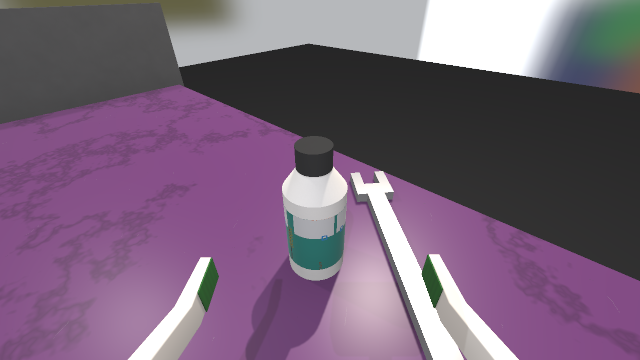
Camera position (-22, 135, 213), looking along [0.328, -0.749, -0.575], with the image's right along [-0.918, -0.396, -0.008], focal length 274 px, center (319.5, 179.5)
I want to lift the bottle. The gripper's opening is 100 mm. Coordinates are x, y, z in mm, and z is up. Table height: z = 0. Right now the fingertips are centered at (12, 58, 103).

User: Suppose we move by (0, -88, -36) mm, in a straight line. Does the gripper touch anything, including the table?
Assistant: Yes.

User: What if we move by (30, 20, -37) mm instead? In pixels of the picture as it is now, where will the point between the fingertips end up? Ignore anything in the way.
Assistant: (254, 319)

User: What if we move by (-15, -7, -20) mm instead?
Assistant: (352, 289)

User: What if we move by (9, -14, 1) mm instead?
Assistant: (314, 239)

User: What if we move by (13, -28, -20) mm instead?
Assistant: (319, 244)
